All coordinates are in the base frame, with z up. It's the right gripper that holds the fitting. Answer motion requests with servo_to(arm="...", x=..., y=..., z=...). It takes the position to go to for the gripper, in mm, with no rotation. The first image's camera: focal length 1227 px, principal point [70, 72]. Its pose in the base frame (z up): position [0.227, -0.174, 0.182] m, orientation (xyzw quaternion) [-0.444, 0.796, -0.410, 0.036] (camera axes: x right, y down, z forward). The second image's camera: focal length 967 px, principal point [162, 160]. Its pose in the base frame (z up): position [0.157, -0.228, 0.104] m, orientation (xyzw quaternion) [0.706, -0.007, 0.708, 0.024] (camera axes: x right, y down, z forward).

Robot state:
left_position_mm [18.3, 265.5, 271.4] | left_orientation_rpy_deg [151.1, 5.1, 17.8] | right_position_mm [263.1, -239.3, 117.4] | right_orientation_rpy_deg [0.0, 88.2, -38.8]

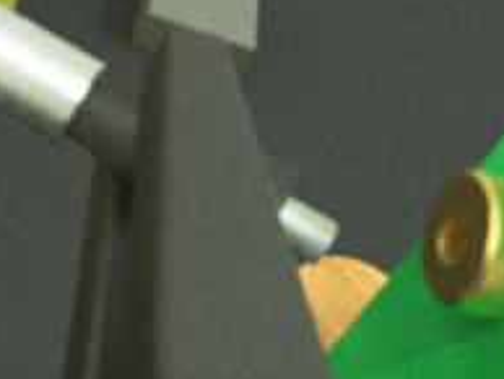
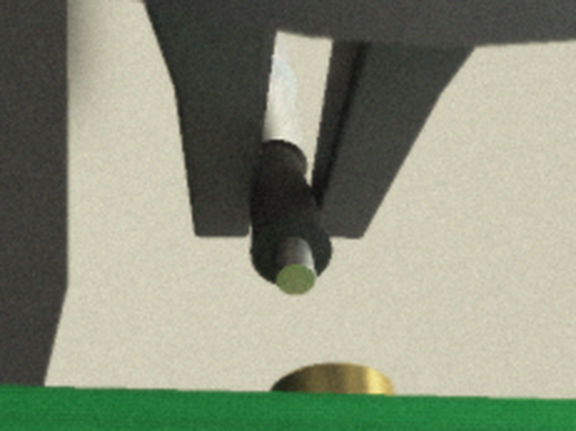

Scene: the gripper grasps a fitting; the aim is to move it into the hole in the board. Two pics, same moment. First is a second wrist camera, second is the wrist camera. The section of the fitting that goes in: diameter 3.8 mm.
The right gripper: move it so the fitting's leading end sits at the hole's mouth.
servo_to(arm="right", x=257.8, y=-247.9, z=120.0)

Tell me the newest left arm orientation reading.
[151.1, 5.1, 17.8]

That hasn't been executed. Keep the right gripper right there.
servo_to(arm="right", x=263.1, y=-239.3, z=117.4)
